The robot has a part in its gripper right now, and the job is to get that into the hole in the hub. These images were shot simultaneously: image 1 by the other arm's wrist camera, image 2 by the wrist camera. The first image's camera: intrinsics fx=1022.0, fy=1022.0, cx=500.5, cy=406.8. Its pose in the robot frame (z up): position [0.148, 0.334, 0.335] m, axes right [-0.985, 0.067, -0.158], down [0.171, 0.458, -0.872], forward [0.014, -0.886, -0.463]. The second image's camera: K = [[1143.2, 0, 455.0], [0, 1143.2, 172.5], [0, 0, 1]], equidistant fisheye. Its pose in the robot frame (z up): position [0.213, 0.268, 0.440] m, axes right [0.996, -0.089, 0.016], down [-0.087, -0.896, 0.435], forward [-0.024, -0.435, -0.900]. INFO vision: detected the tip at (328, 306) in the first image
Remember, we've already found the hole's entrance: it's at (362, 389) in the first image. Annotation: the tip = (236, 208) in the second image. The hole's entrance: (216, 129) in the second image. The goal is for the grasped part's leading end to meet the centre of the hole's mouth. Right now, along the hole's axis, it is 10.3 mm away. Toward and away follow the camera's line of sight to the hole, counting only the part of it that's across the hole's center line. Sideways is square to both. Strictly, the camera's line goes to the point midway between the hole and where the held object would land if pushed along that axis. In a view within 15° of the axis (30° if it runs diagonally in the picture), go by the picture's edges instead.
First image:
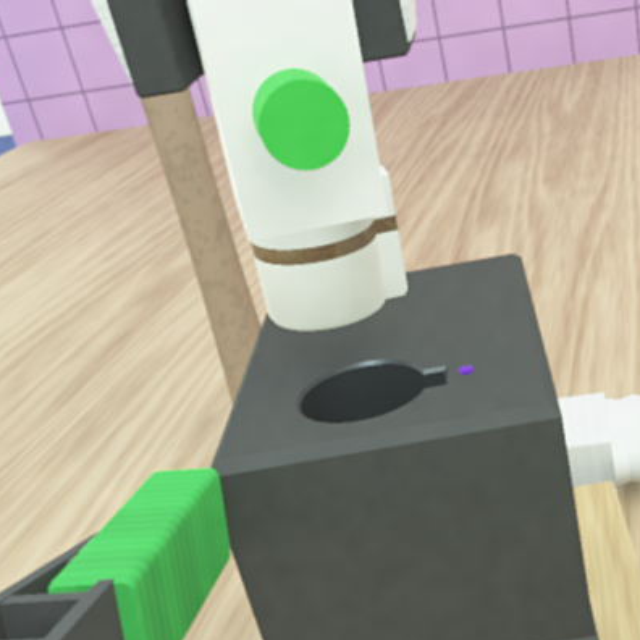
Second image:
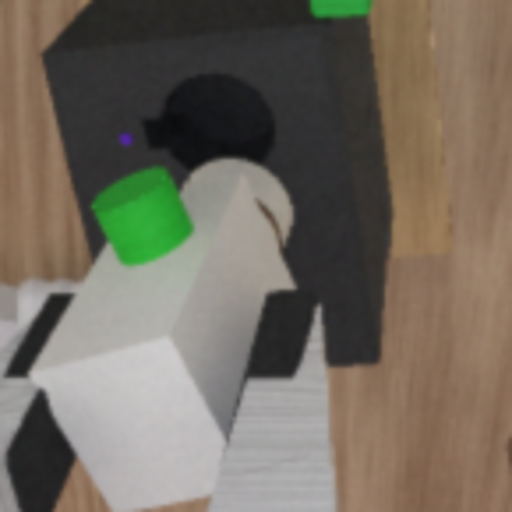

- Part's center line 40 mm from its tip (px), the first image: (271, 30)
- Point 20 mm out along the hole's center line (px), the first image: (330, 263)
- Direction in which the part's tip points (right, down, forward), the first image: [0.11, 0.87, 0.48]
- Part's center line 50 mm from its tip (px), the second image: (156, 392)
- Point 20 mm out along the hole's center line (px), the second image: (193, 184)
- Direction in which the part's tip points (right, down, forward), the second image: [0.03, -0.42, 0.91]
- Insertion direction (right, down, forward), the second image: [-0.02, -0.44, 0.90]
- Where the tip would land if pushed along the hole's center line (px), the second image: (246, 180)
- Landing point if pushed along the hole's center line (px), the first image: (344, 366)

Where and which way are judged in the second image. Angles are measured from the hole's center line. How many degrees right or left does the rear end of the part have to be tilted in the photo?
3° right.

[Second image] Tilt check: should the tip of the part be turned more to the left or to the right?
left

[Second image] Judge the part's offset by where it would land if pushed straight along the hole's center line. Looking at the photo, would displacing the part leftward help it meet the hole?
Yes

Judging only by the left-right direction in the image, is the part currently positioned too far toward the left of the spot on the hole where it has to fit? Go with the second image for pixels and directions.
No

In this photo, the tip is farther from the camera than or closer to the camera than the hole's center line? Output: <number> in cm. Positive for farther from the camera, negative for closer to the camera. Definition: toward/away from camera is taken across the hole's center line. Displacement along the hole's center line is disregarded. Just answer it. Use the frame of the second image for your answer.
0.7

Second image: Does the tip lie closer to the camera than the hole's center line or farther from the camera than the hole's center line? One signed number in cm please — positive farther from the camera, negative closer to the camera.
0.7

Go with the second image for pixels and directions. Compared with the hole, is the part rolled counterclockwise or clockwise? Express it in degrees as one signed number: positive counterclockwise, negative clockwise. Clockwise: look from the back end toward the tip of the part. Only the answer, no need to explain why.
14

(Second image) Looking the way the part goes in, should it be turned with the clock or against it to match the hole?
With it

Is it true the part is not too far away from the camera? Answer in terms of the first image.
No
